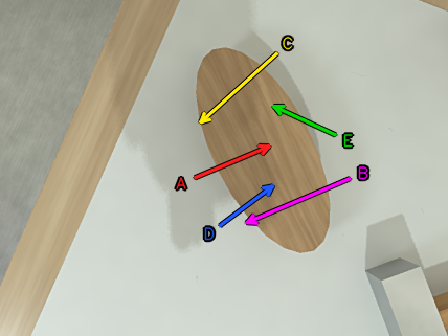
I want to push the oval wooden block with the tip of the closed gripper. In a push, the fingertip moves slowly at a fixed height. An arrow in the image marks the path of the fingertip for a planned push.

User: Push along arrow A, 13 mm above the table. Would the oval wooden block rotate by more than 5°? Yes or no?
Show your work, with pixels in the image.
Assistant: The push goes from [195, 177] to [268, 146].
In the image, it goes mostly right.
The center of mass is at [260, 149].
The push's line passes through the center of mass.
Pushing right, through the center of mass, slides it with almost no turn.
Answer: No
